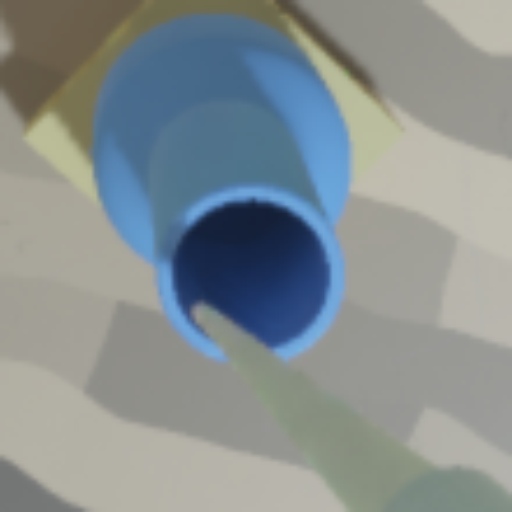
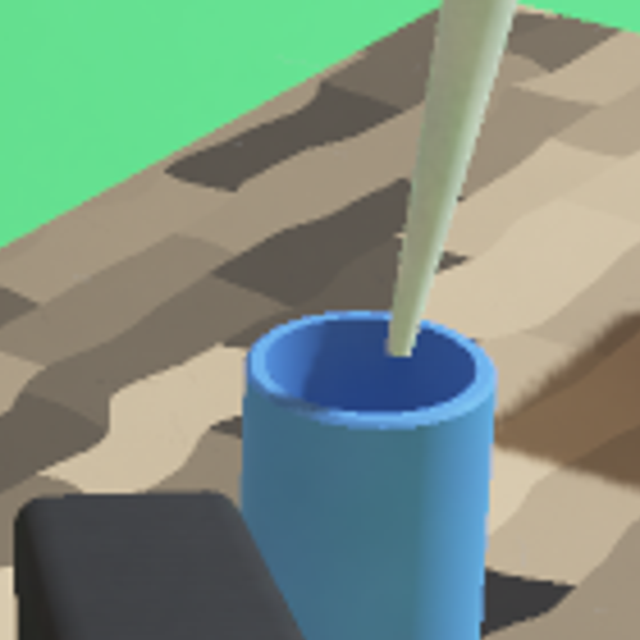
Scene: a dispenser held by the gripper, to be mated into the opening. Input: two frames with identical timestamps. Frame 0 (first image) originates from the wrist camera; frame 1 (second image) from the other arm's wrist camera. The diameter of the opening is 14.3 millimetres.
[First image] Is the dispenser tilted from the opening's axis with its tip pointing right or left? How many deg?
left, 18°

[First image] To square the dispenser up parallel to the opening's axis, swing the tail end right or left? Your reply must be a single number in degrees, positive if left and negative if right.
18

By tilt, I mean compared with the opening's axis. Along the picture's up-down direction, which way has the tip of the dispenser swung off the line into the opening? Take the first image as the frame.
Upward

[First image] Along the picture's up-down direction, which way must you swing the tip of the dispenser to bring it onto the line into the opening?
Downward

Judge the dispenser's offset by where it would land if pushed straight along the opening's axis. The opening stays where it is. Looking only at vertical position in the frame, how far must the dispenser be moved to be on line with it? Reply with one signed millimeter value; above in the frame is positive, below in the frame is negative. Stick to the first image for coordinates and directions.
+2.3 mm
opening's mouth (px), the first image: (251, 275)
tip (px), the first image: (201, 312)
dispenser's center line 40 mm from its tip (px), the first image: (381, 481)
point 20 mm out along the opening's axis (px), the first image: (263, 326)
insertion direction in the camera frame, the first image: [-0.26, -0.29, 0.92]
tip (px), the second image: (397, 354)
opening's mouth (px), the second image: (369, 364)
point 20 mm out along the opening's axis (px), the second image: (382, 92)
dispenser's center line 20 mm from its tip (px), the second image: (465, 59)
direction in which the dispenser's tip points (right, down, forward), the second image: [-0.19, 0.96, 0.18]
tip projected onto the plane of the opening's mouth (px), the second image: (395, 399)
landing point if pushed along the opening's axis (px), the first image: (200, 303)
